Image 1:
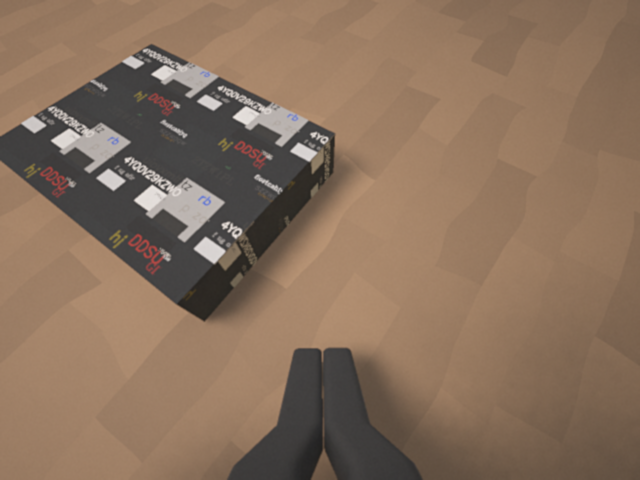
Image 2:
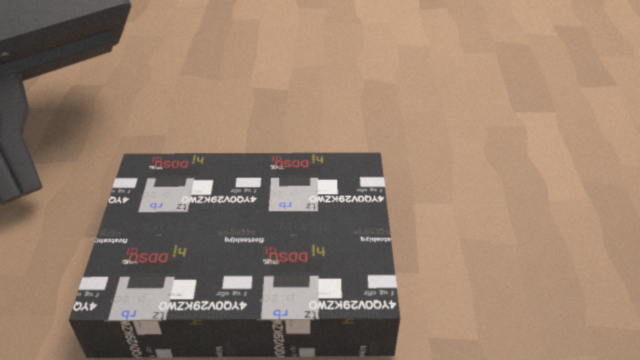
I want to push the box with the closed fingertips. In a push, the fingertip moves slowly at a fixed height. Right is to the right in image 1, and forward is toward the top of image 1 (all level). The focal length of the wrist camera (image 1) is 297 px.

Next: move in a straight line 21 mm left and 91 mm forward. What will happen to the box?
It slides, and turns counterclockwise by about 25° (seen from above).

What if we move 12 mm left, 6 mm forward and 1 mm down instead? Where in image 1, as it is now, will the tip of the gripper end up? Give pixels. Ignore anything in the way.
(286, 342)
